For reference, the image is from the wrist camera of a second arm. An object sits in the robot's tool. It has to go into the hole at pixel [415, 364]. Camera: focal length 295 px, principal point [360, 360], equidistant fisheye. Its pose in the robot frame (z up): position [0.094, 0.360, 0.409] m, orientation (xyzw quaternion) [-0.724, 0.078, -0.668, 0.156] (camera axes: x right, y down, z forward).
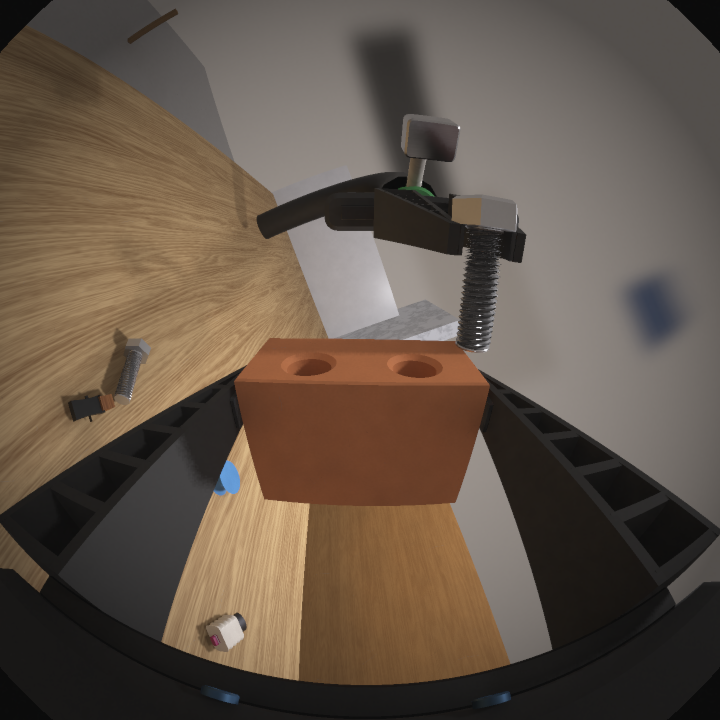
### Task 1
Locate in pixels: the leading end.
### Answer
[472, 346]
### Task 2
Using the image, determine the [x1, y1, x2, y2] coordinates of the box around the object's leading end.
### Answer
[456, 340, 488, 352]
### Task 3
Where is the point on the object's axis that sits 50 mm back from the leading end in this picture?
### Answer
[485, 230]
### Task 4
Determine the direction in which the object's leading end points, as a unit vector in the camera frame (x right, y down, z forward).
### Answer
[-0.01, 0.91, 0.41]
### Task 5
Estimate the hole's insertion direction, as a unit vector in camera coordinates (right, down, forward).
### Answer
[-0.01, 0.91, 0.41]
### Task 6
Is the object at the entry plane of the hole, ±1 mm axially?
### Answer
Yes
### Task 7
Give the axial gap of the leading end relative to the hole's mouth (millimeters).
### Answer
0 mm
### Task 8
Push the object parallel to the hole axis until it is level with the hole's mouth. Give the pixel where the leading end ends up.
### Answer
[472, 347]
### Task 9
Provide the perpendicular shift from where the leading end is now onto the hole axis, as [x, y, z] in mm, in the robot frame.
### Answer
[-19.0, 0.5, -28.9]
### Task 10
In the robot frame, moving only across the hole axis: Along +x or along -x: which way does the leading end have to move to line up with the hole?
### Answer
-x
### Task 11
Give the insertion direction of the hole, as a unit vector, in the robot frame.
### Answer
[0.49, -0.80, -0.34]
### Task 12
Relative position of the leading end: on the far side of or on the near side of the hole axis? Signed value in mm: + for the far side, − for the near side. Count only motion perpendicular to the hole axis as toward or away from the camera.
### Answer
27
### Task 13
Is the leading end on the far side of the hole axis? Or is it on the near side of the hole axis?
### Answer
Far side
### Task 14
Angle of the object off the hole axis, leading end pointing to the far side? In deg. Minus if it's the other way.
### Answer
0
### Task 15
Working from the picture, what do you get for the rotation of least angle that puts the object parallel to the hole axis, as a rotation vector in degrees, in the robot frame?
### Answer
[0, 0, 0]
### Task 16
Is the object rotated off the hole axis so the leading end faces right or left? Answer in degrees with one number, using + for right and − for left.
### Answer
0
